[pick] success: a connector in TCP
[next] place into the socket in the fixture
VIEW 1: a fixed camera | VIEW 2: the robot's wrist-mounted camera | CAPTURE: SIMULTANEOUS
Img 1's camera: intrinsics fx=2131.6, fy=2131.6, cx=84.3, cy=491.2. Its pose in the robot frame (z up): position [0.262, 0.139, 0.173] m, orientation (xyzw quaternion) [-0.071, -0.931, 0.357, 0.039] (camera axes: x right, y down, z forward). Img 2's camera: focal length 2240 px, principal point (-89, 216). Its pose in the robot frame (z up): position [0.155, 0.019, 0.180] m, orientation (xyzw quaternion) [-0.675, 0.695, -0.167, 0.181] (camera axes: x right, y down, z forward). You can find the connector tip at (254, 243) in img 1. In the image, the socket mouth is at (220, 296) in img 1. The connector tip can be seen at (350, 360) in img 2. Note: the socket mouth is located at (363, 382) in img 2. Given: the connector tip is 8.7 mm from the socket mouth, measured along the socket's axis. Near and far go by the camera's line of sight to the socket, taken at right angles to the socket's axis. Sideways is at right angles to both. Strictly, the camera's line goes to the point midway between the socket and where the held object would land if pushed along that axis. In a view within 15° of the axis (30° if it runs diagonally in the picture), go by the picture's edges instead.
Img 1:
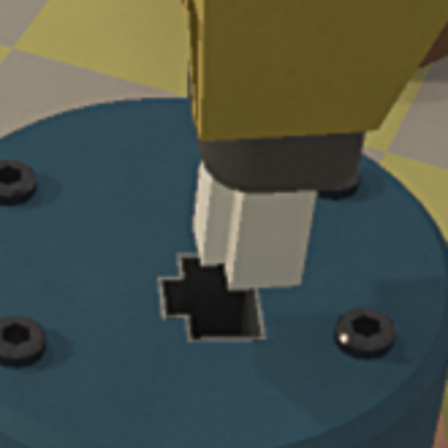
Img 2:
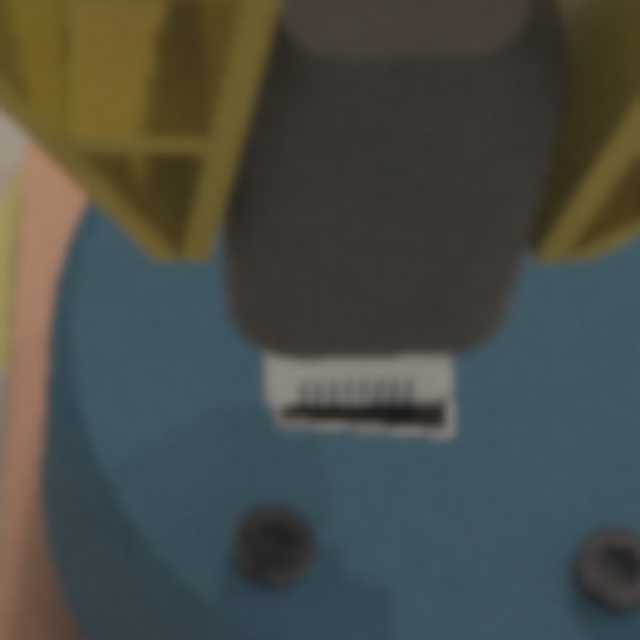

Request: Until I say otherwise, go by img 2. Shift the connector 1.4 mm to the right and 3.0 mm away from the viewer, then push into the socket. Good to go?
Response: Not yet. Swing the connector's top 5 degrees to the right and 2 degrees away from the viewer, pivoting on its bottom. Twist it 4 degrees clockwise, as seen from its top. Then make that move, and slide it straight in.
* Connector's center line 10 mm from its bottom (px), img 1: (265, 167)
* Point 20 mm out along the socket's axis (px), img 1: (235, 135)
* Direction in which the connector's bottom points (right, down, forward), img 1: [-0.04, 0.60, 0.80]
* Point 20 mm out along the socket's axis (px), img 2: (410, 254)
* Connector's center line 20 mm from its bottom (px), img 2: (368, 223)
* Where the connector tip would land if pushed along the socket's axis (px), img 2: (332, 411)
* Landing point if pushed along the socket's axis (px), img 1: (247, 311)

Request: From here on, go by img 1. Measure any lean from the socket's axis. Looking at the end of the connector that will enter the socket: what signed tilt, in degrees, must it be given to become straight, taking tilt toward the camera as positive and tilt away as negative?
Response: 5°

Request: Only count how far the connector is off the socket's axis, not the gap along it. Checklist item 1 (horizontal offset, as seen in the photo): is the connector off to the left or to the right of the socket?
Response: Right
